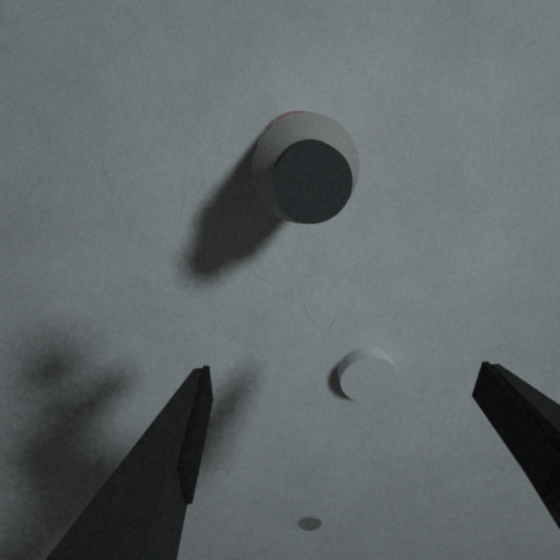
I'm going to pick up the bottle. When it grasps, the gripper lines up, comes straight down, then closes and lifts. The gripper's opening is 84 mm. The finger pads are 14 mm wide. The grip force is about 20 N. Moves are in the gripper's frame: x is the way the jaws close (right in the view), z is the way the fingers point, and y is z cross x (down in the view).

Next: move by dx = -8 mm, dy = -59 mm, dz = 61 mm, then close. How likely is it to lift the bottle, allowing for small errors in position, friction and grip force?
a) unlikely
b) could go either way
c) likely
c

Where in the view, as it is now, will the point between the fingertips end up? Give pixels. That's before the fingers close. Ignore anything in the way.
(308, 159)
